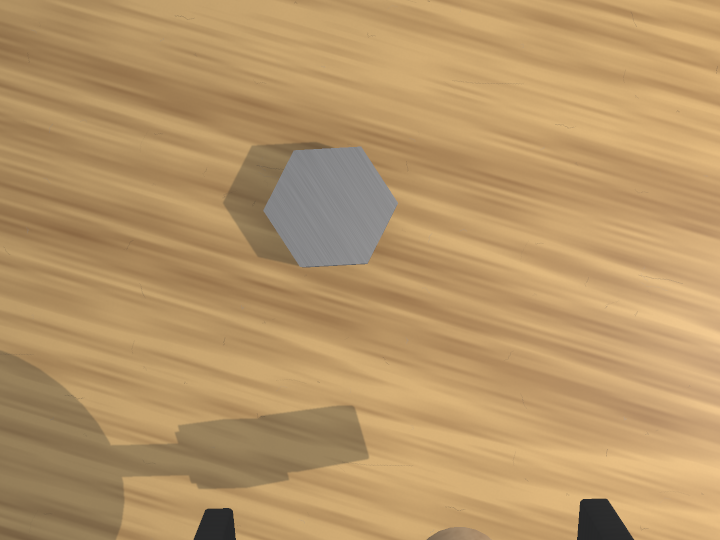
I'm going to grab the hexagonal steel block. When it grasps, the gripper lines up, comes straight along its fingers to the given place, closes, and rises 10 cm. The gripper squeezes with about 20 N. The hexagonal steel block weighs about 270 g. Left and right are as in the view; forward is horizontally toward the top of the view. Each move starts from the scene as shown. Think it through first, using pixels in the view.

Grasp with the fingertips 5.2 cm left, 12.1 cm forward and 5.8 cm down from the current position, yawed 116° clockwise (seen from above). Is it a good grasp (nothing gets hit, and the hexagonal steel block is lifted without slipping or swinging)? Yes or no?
Open fingertips: (214, 280) and (318, 49)
Their height above the table: 1.4 cm
Way in: clear.
The fingers overlap it by 0.2 cm from their tips.
They only catch its edge, so the first finger pushes it aside.
Answer: No

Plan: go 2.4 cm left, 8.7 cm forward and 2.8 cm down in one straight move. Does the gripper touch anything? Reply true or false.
Path of the gripper's tip: (406, 531) to (332, 245)
Height above the table: 7.2 cm to 4.4 cm
Nothing is in the way.
Answer: false

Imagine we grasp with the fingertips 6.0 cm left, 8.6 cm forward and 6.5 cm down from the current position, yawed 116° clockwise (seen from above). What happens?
Open fingertips: (200, 363) and (301, 139)
Their height above the table: 0.7 cm
Way in: clear.
The fingers overlap it by 1.1 cm from their tips.
They only catch its edge, so the first finger pushes it aside.
Answer: A finger catches its edge, and pushes it aside.

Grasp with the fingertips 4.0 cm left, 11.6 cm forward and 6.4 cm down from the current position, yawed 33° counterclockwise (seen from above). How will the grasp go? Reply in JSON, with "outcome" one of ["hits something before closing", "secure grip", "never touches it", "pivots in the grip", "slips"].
Open fingertips: (197, 248) and (401, 109)
Their height above the table: 0.8 cm
Way in: clear.
The fingers overlap it by 1.3 cm from their tips.
Width at the pads: 4.6 cm
Once gripped, the pads press on it head-on.
Weight: about 270 g
Center of mass: (332, 209)
The pads can hold that.
Answer: {"outcome": "secure grip"}

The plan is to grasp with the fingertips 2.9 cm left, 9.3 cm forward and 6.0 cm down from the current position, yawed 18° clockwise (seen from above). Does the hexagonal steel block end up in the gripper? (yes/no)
Open fingertips: (203, 198) and (443, 268)
Their height above the table: 1.1 cm
Way in: clear.
The fingers overlap it by 1.0 cm from their tips.
Width at the pads: 4.7 cm
Once gripped, the pads press on it about 5° from head-on.
Weight: about 270 g
Center of mass: (332, 209)
The pads can hold that.
Answer: yes
